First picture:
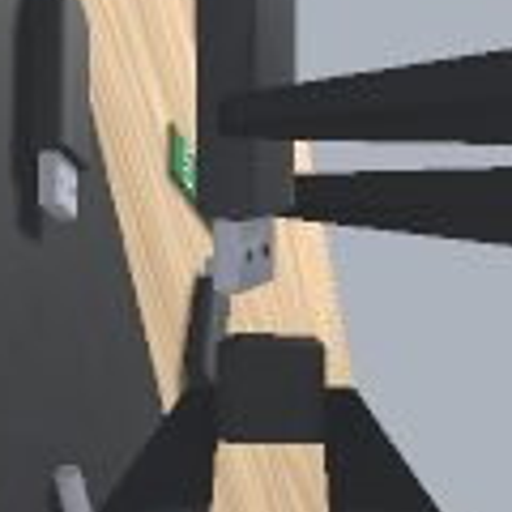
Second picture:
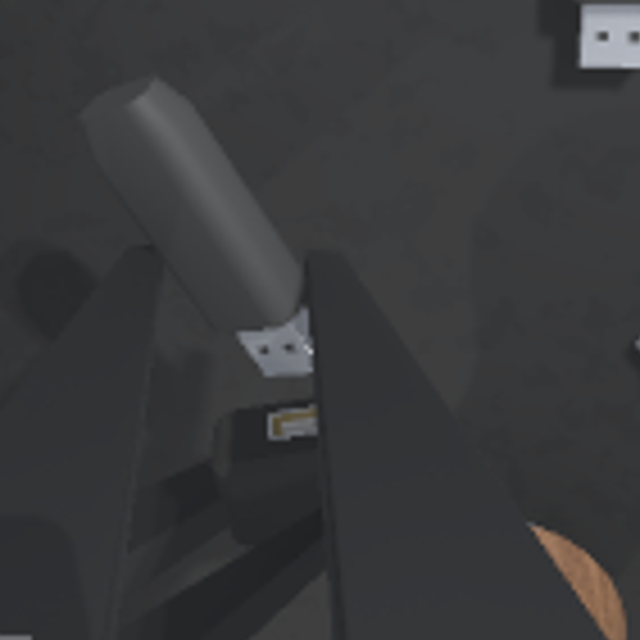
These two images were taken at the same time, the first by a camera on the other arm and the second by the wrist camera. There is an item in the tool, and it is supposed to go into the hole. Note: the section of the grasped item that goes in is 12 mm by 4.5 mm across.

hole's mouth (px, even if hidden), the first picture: (265, 337)
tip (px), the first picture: (245, 285)
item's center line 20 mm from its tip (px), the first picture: (246, 161)
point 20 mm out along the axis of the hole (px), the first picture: (266, 214)
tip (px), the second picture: (300, 365)
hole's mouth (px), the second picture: (310, 420)
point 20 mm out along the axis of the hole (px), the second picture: (286, 316)
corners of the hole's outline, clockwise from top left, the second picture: (271, 416), (349, 403), (351, 424), (271, 436)
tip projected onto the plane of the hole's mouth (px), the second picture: (310, 407)
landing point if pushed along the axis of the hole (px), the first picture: (245, 337)
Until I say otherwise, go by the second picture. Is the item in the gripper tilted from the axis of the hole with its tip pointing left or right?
right
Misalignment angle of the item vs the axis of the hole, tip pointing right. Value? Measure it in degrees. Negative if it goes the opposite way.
18
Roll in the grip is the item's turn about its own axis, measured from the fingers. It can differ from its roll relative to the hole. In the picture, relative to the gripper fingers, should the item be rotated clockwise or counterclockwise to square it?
It should be rotated counterclockwise.
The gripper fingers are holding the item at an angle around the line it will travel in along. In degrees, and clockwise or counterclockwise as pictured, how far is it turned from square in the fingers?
30 degrees, clockwise
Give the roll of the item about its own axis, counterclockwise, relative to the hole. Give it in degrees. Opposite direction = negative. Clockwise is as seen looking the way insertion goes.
-30
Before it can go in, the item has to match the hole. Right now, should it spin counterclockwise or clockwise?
counterclockwise
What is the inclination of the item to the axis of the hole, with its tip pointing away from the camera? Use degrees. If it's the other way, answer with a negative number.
-2
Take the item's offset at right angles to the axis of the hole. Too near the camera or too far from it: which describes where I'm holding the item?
Too far from it.
